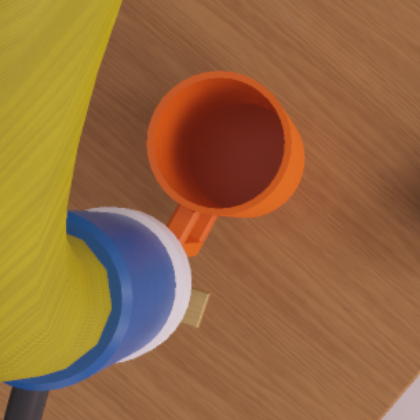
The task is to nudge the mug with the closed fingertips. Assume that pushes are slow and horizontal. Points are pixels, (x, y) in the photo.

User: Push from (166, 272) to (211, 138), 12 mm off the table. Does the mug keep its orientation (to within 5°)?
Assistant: No
